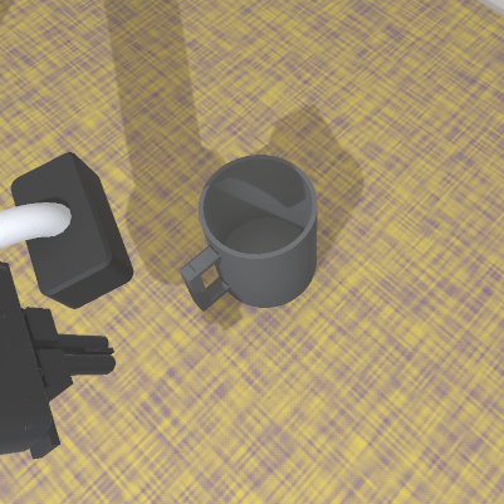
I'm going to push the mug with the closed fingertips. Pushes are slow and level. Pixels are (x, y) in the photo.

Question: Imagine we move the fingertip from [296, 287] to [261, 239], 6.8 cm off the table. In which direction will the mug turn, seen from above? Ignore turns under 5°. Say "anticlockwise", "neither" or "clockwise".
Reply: neither
